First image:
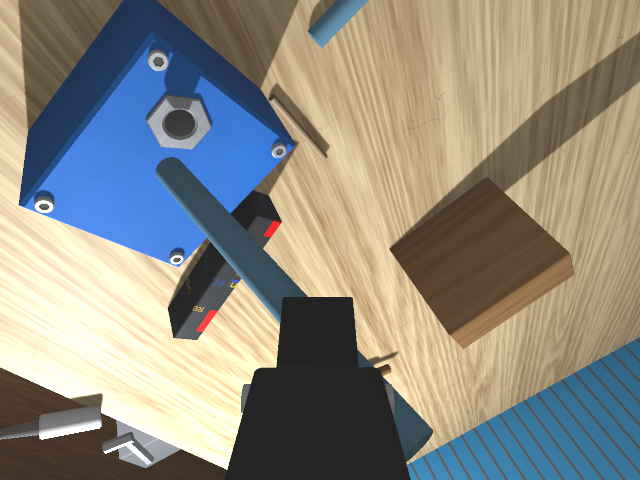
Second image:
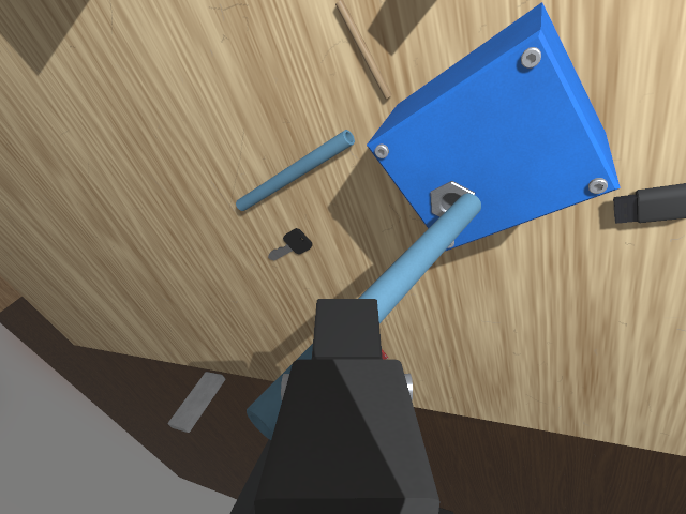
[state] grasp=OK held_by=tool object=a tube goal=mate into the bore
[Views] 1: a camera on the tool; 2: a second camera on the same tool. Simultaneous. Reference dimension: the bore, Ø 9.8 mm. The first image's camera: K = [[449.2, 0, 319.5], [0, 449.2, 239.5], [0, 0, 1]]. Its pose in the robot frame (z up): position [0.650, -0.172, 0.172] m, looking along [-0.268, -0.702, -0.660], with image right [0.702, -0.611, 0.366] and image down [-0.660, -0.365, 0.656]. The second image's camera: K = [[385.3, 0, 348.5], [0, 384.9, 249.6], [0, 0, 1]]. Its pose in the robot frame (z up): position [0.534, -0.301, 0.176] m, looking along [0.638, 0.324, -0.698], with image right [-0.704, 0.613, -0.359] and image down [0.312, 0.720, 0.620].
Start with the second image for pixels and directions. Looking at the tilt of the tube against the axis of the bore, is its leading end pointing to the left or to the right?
right

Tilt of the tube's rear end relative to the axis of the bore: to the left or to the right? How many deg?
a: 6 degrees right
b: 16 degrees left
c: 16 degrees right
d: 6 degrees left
b

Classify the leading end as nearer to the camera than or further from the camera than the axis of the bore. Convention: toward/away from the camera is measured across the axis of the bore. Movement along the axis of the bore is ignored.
nearer

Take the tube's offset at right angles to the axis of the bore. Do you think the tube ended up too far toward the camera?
Yes
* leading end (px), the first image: (169, 169)
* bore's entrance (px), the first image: (180, 124)
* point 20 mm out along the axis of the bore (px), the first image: (191, 156)
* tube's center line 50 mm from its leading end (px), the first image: (250, 261)
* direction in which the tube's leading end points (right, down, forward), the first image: [-0.61, -0.57, 0.55]
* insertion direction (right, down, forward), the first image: [-0.37, -0.66, 0.66]
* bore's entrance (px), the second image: (452, 204)
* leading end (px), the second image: (469, 204)
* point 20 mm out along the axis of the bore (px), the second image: (443, 231)
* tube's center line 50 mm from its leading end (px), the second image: (403, 274)
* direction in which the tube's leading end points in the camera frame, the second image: [0.61, -0.51, 0.61]
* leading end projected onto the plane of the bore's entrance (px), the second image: (473, 189)
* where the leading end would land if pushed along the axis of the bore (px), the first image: (164, 151)

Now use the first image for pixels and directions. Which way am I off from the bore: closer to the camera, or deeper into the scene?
Deeper into the scene.

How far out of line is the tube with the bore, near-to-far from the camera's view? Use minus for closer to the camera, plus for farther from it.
+8.8 mm

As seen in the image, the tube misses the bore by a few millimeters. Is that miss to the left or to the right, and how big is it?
To the left, 7.4 mm

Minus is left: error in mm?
-7.4 mm
